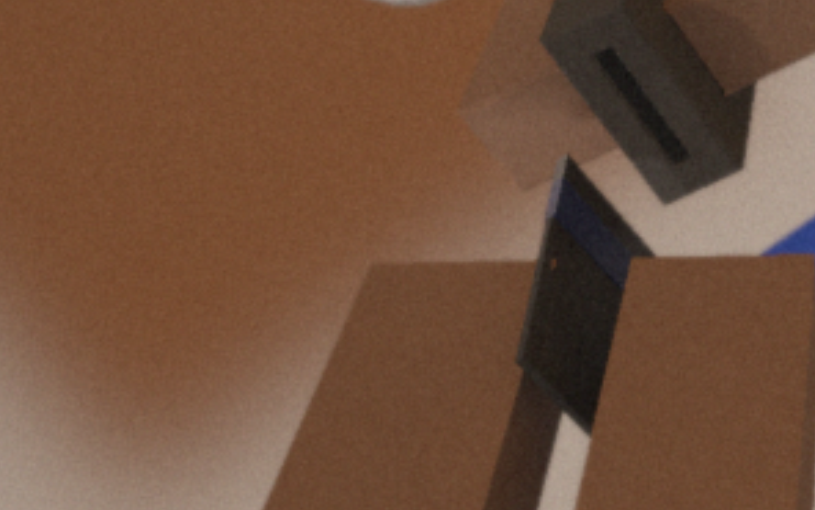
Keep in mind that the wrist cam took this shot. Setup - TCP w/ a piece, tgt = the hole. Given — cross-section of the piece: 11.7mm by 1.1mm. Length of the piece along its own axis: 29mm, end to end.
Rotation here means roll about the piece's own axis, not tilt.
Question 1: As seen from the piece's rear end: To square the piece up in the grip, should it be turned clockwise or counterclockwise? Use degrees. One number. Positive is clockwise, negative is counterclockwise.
31
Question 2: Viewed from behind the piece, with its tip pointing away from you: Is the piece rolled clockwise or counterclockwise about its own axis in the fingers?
Counterclockwise
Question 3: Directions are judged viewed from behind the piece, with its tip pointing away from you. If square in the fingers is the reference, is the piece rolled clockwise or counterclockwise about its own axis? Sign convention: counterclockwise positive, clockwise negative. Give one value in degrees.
31
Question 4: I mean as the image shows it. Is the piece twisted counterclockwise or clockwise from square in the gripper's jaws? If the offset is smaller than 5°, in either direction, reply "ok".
Counterclockwise
